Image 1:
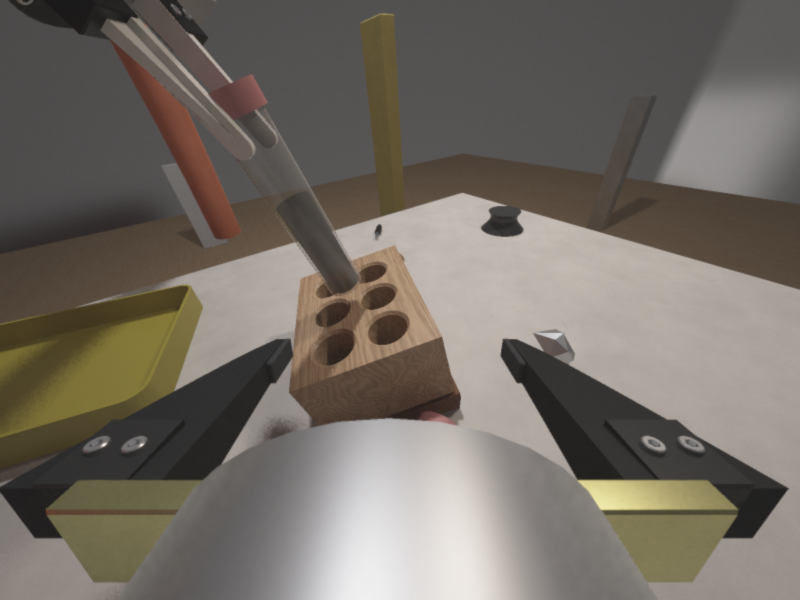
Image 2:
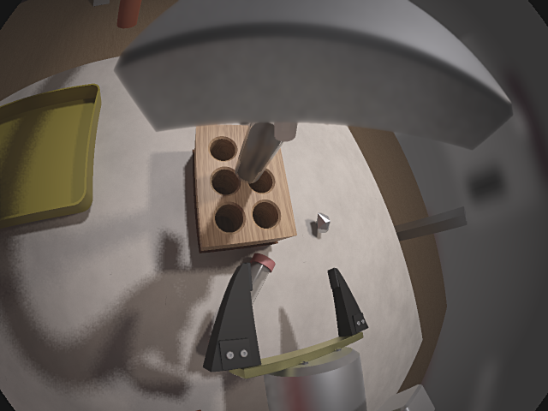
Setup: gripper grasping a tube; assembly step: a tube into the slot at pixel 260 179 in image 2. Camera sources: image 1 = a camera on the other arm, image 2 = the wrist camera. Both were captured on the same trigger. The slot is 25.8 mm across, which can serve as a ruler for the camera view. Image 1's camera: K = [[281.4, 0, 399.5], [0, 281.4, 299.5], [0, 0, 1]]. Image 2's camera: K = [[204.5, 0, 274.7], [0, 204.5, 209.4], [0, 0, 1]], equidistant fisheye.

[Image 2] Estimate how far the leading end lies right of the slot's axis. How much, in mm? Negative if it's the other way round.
-17
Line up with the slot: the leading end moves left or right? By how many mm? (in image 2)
right, 17 mm
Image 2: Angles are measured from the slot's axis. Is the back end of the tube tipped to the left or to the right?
left
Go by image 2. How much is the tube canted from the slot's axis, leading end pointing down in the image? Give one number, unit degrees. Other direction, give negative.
-4.8
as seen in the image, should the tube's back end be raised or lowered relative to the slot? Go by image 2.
it should be raised.
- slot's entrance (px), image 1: (377, 295)
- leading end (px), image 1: (346, 284)
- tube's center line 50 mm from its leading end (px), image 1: (306, 222)
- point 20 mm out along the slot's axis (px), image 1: (368, 273)
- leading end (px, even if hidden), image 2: (247, 171)
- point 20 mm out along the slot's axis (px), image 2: (267, 171)
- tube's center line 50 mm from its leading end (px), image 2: (260, 145)
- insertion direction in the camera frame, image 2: [-0.37, 0.25, 0.90]
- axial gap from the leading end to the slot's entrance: 16 mm
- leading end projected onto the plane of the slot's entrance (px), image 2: (243, 178)
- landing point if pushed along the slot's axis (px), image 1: (354, 302)
